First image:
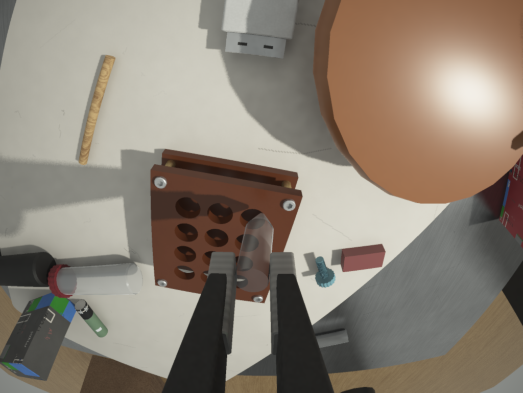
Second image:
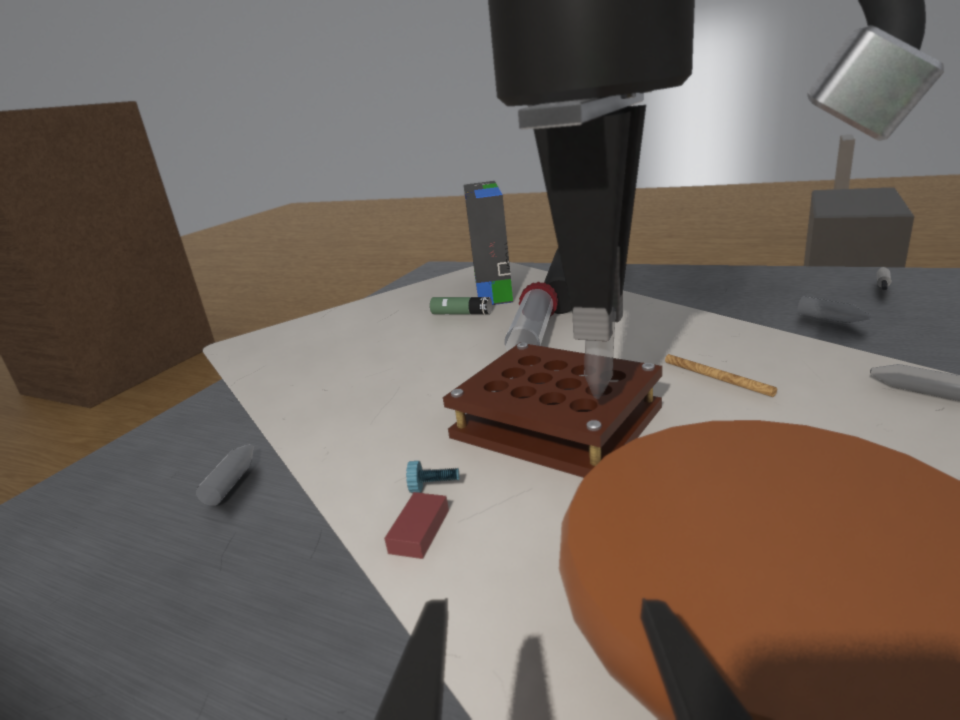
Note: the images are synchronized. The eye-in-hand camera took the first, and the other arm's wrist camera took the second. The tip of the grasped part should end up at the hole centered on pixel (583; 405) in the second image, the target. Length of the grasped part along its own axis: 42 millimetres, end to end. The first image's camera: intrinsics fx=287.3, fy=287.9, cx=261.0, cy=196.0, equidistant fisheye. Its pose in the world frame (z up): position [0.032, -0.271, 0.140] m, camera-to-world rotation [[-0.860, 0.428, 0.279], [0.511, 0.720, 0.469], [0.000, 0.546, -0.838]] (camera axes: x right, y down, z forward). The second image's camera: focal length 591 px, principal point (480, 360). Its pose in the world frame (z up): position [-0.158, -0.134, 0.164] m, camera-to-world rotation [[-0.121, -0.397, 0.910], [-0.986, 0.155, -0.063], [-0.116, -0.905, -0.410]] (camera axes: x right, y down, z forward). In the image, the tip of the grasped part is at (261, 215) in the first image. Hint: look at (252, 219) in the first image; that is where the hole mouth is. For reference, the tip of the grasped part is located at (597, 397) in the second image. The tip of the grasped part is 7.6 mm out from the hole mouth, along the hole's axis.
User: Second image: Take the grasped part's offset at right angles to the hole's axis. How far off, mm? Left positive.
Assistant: -6.4 mm
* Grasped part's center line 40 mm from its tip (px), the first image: (251, 277)
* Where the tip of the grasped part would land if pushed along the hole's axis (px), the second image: (597, 411)
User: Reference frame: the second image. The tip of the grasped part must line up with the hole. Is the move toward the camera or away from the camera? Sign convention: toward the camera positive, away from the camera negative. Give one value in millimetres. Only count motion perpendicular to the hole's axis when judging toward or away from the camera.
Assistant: -6.6
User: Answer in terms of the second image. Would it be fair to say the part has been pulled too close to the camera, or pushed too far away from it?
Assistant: pulled
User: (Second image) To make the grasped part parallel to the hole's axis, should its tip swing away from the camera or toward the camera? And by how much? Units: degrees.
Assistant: Away, 4.2°
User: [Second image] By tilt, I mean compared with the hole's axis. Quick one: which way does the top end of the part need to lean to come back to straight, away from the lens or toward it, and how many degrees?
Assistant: Toward the lens, 4.2°
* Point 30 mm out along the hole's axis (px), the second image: (580, 347)
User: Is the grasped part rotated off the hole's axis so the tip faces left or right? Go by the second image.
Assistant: Left
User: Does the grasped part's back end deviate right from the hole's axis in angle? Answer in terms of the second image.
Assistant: Yes
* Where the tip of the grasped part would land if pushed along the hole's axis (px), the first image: (261, 206)
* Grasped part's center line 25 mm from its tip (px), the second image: (599, 345)
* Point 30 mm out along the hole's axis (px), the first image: (250, 262)
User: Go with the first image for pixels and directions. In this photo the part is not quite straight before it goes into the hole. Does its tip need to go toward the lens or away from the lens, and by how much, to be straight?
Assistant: Toward the lens, 2.9°
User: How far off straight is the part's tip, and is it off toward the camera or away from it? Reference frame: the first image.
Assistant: 2.9°, away from the camera
